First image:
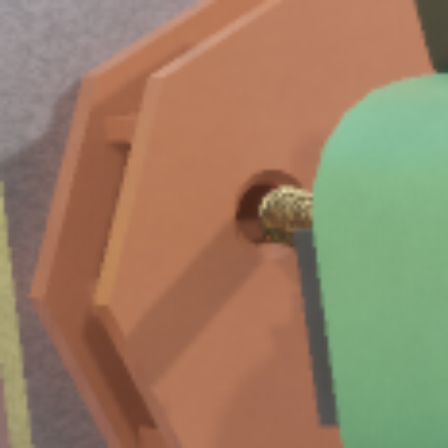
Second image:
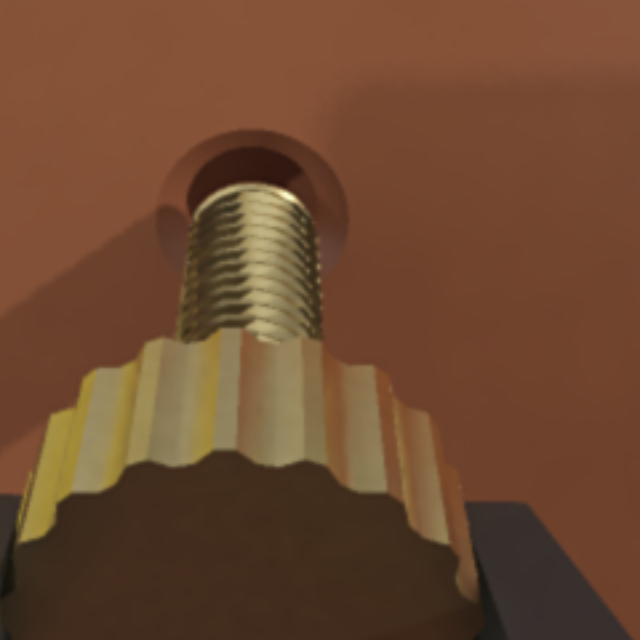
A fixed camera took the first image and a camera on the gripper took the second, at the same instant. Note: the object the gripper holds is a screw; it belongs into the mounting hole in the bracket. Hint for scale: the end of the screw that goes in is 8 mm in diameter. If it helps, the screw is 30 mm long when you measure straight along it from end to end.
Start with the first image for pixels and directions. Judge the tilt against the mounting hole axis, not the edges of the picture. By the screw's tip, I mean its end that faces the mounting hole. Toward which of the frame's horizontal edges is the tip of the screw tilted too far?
Toward the top edge

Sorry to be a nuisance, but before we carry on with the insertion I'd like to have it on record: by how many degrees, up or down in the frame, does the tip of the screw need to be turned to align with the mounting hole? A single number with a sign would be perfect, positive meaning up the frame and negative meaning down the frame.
-8°
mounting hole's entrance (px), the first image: [271, 214]
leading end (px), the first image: [282, 214]
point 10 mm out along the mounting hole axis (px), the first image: [313, 217]
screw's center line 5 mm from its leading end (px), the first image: [303, 221]
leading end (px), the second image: [252, 236]
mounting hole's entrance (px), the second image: [251, 220]
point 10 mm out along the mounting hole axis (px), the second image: [252, 292]
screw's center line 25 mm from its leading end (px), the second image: [241, 544]
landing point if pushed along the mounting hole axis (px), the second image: [252, 219]
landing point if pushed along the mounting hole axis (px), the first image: [271, 214]
